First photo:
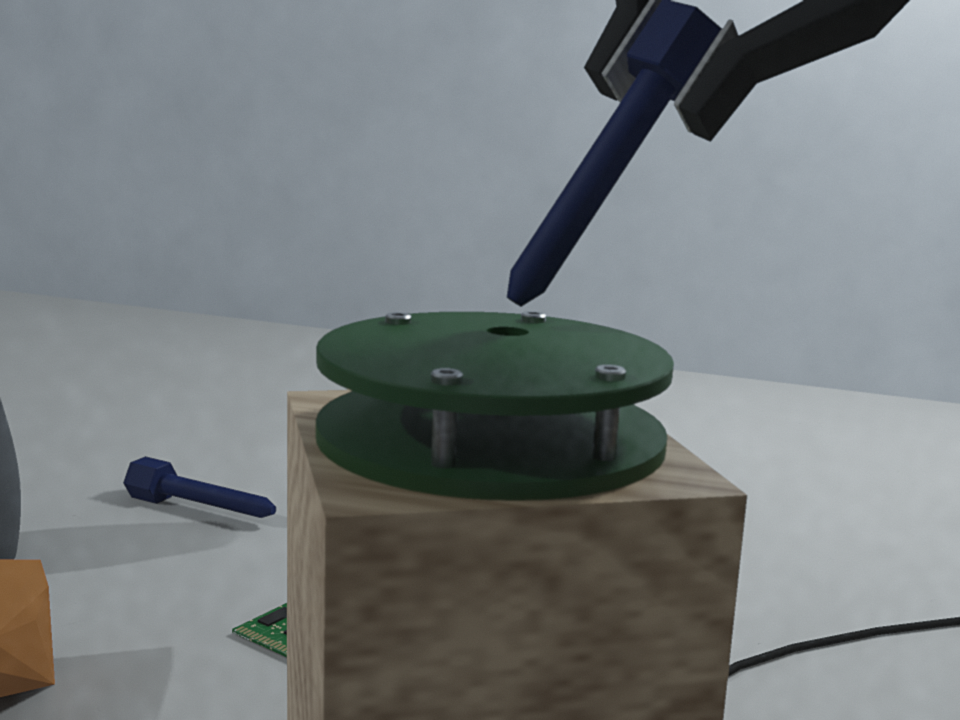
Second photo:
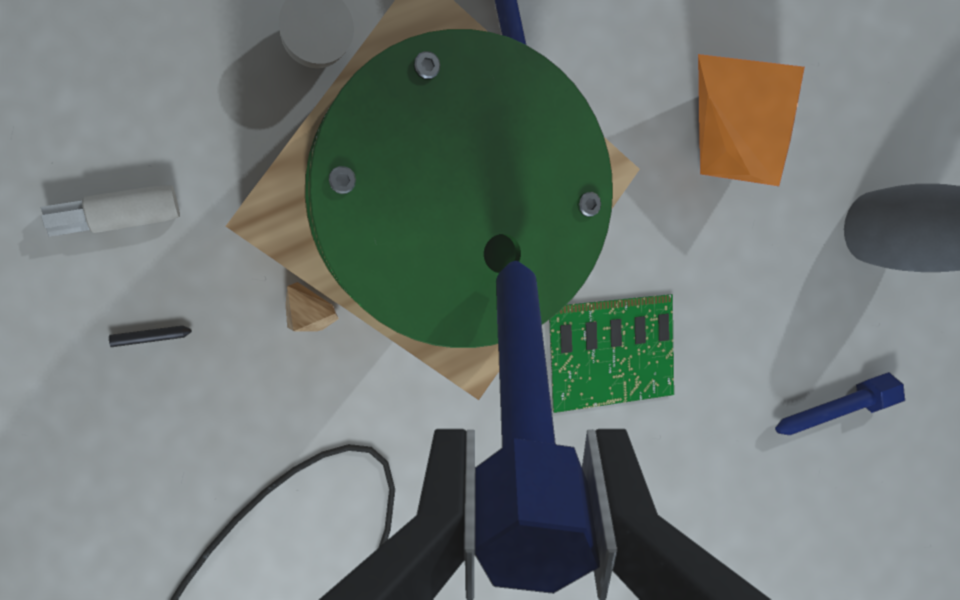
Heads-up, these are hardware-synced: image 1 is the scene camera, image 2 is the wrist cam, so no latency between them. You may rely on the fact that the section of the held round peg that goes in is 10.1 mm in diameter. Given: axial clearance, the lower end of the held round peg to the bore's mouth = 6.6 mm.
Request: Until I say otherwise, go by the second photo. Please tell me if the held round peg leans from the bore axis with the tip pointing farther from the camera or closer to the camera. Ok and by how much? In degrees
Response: farther, 11°

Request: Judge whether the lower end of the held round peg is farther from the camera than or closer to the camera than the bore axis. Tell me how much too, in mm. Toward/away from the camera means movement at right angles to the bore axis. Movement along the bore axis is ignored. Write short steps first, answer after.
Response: The second photo: tip at (515, 268), bore at (502, 253)
The first photo: tip at (513, 302), bore at (507, 331)
Let g be the gap along the axis, d the offset away from the second photo's camera, and s the offset downward in the second photo
s ≈ 3.1 mm
In the second photo it looks 3.7 mm out along the axis: 0.33 g + 0.94 d - 0.02 s = 3.7
In the first photo it looks 7.2 mm out along the axis: 0.98 g + 0.16 d + 0.15 s = 7.2
Solving: g = 6.6 mm, d = 1.7 mm
Final answer: farther, 1.7 mm

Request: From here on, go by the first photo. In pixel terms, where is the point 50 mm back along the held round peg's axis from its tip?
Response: (625, 132)

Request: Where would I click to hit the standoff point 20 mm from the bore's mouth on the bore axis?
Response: (511, 249)

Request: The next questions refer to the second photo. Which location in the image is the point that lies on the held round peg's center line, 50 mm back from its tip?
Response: (526, 412)

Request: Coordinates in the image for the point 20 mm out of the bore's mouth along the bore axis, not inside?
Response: (530, 258)

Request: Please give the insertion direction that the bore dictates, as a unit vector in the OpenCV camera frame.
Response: [-0.29, -0.11, 0.95]

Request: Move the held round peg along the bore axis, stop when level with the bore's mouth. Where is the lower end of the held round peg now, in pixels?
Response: (506, 266)

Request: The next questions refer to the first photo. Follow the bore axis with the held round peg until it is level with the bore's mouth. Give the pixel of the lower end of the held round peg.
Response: (512, 328)

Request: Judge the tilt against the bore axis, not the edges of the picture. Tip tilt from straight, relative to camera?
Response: 17° toward the camera.

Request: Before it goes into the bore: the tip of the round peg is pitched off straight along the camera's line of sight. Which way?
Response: Toward the lens
